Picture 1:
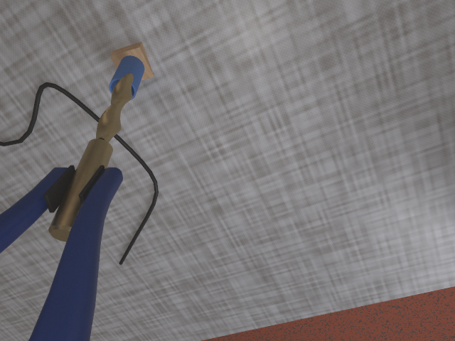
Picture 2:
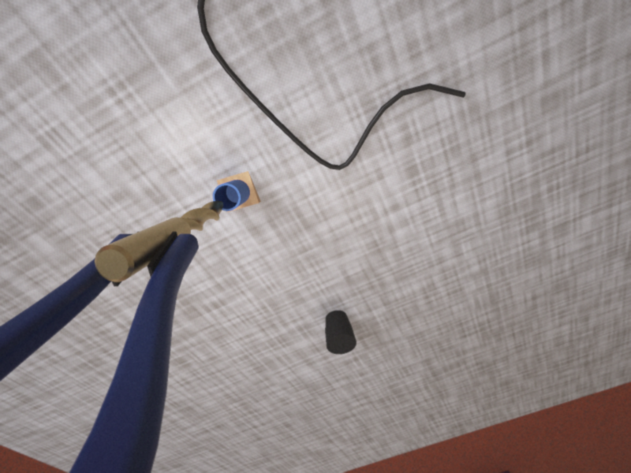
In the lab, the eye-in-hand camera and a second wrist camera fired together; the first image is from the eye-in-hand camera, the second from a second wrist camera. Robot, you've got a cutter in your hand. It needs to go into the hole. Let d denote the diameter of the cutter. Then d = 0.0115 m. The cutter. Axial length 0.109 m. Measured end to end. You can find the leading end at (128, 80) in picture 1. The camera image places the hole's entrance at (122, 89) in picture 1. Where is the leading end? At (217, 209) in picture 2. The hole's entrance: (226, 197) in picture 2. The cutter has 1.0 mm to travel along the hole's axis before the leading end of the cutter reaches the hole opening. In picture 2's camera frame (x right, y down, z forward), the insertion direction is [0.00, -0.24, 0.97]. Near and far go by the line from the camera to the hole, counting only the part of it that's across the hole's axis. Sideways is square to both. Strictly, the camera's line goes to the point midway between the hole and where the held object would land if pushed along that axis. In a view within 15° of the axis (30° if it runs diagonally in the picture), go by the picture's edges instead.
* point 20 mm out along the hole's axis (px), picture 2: (216, 201)
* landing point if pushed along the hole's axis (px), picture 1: (128, 79)
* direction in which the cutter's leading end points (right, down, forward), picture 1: [0.00, -0.74, 0.67]
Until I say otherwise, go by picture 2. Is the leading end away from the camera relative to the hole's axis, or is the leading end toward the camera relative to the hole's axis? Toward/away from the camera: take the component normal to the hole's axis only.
away
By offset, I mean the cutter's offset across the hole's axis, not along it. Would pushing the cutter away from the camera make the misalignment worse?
Yes
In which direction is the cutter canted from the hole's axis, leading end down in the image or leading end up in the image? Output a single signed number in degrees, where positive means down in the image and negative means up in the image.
0
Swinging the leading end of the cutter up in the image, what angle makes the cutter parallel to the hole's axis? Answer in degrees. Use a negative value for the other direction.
0
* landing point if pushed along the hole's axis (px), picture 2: (217, 209)
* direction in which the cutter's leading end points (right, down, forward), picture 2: [0.00, -0.23, 0.97]
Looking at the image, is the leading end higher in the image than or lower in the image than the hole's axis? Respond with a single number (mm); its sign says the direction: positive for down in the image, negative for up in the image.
3.8
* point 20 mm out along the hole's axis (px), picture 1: (114, 108)
